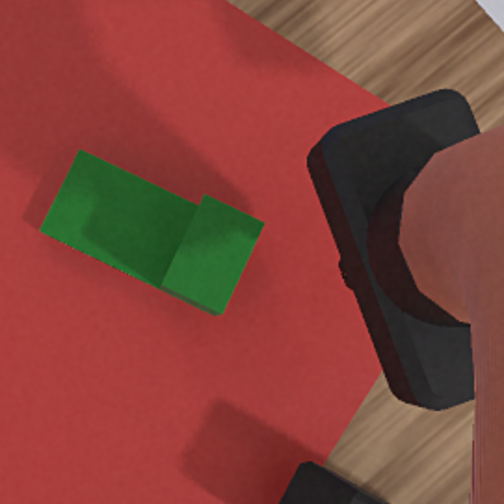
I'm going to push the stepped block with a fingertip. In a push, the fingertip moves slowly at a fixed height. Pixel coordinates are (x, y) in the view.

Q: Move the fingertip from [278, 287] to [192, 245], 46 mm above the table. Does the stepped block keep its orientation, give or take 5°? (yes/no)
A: yes

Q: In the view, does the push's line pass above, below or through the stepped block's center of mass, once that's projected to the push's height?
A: Through it

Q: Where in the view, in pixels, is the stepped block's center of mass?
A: [180, 245]

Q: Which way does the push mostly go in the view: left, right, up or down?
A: left
